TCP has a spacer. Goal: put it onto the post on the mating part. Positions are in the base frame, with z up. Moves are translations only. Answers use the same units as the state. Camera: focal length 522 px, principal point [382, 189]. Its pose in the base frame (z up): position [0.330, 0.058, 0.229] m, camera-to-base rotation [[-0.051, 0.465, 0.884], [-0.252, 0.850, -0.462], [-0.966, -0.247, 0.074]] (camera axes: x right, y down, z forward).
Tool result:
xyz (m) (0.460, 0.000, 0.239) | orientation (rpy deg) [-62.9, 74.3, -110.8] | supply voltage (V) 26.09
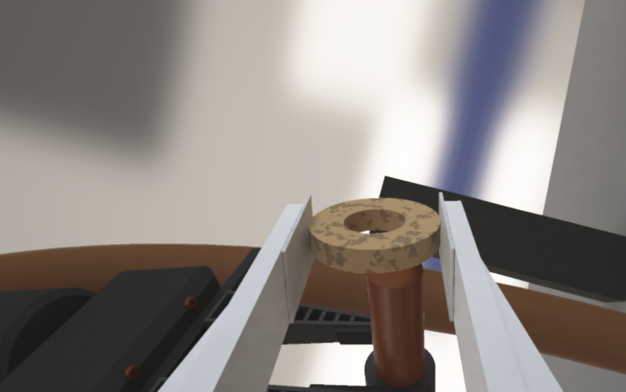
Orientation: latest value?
[-62.9, 74.3, -110.8]
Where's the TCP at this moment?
(0.460, 0.000, 0.239)
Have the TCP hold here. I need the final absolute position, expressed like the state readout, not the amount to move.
(0.460, 0.000, 0.239)
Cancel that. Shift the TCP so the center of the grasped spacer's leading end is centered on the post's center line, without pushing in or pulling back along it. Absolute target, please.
(0.459, -0.001, 0.234)
